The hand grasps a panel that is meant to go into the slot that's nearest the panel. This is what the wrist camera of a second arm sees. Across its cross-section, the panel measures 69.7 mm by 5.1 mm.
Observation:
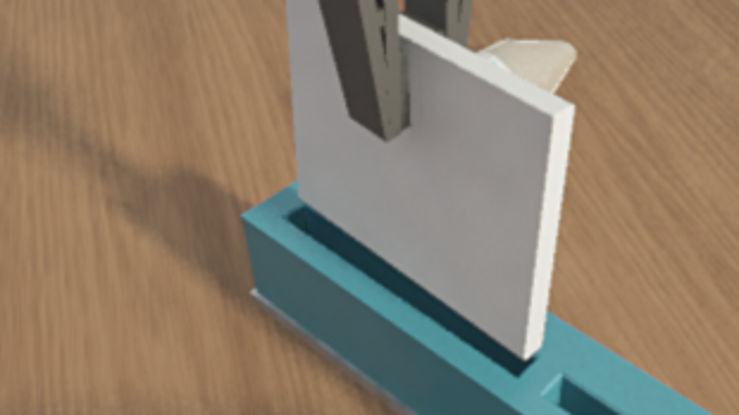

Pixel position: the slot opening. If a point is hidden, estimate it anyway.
x=400, y=282
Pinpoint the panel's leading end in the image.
x=410, y=266
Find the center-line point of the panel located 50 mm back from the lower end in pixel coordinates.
x=414, y=66
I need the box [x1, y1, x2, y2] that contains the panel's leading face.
[298, 188, 540, 360]
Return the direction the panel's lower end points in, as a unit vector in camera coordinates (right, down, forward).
[-0.10, 0.83, 0.55]
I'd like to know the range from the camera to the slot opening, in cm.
20.5 cm
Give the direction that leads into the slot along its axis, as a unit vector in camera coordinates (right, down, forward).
[-0.05, 0.79, 0.61]
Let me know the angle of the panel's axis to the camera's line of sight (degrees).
47°
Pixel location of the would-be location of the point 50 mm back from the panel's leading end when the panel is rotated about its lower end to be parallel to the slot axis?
x=399, y=74
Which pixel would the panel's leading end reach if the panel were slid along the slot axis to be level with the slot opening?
x=411, y=281
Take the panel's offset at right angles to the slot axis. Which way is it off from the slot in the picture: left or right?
Right
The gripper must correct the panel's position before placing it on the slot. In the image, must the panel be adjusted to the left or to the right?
To the left
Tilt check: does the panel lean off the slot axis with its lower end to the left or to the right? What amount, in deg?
Left, 3°
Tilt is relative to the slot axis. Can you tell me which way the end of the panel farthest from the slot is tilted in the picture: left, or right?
Right
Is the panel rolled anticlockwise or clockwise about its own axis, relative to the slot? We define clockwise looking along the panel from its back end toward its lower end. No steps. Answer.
Clockwise
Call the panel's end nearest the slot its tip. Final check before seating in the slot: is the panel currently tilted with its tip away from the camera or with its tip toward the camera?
It is tilted with its tip 3° toward the camera.
